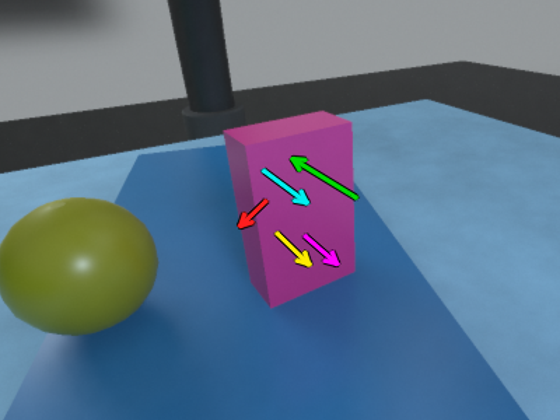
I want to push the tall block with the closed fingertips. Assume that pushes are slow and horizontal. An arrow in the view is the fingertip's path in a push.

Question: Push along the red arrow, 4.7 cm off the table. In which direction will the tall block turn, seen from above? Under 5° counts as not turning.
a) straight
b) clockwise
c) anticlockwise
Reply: c
